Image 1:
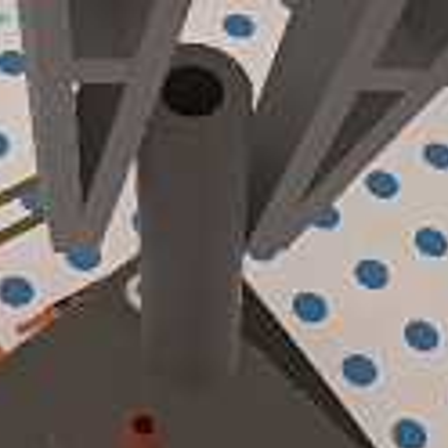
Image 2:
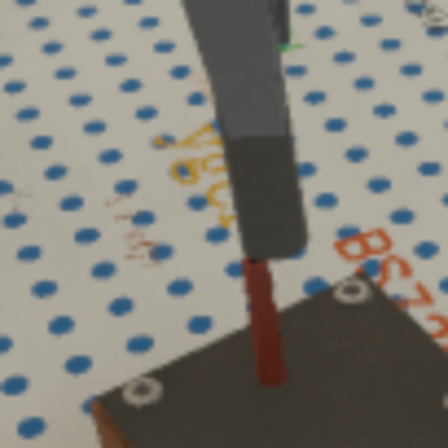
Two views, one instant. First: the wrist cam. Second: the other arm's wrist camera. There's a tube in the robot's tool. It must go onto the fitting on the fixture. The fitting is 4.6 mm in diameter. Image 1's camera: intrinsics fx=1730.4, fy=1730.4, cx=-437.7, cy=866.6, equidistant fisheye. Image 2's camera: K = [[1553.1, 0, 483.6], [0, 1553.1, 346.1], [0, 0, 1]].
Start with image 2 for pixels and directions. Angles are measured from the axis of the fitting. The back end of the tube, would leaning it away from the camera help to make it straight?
No
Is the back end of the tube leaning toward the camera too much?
No
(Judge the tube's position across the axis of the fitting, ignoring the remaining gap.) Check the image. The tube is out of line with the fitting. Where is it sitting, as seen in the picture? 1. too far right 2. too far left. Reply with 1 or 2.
1
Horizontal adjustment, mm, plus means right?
-3.2 mm
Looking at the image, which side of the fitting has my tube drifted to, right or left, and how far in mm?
Right, 3.2 mm
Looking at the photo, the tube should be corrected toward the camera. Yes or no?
No
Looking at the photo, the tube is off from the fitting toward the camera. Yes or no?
Yes
